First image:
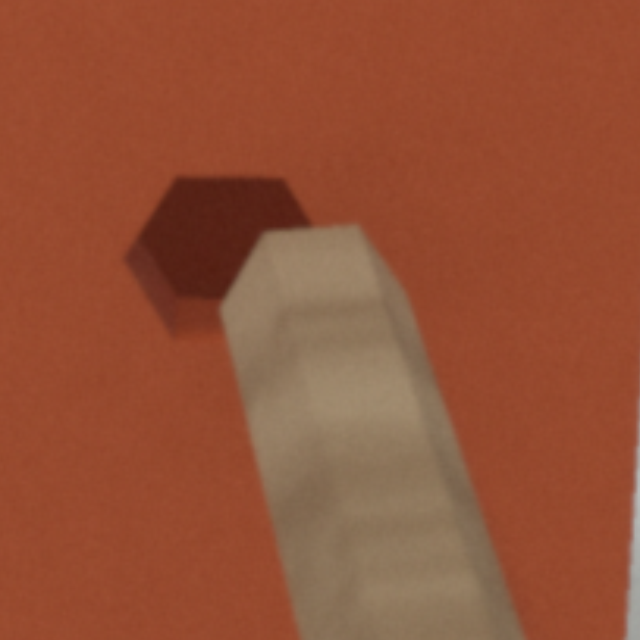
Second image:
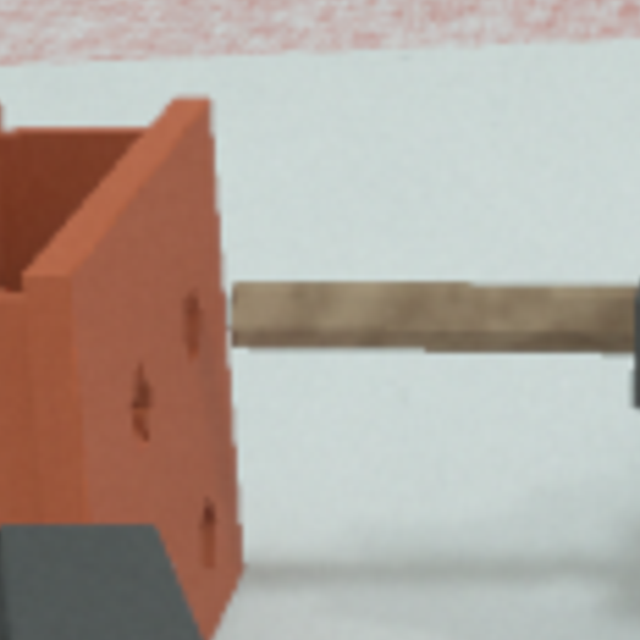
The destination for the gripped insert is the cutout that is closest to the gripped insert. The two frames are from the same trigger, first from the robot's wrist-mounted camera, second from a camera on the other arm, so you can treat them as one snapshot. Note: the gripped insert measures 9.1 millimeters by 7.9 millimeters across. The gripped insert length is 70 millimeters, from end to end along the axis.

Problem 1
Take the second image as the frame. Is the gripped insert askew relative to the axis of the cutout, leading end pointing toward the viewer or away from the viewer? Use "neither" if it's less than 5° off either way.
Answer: toward
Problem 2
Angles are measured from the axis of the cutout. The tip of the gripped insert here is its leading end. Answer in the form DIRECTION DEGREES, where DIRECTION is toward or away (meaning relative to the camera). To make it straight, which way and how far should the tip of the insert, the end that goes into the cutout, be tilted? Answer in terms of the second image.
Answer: away 8
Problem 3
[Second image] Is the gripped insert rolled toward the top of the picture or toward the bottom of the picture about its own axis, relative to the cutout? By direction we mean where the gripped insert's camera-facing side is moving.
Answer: down
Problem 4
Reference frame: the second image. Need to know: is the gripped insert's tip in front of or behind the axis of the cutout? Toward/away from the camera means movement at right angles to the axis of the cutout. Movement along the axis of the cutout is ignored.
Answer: behind
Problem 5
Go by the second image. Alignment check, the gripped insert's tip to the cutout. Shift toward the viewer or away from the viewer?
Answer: toward
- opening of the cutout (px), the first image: (228, 260)
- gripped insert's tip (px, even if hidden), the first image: (312, 296)
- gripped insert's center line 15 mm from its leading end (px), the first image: (356, 447)
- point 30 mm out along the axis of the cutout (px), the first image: (220, 548)
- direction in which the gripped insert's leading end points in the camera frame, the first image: [-0.19, -0.43, 0.88]
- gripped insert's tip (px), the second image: (231, 314)
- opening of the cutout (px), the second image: (192, 324)
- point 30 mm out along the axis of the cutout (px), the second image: (424, 327)
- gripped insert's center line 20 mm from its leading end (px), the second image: (386, 316)
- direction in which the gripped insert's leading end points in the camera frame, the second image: [-0.98, 0.00, 0.21]
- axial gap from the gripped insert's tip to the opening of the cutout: 4.4 mm
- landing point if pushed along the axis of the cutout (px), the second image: (199, 314)
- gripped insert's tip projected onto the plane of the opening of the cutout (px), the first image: (311, 260)
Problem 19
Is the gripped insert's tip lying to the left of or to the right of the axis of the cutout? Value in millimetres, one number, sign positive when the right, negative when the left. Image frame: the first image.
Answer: 4.1
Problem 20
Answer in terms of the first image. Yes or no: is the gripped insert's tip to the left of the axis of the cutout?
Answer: no
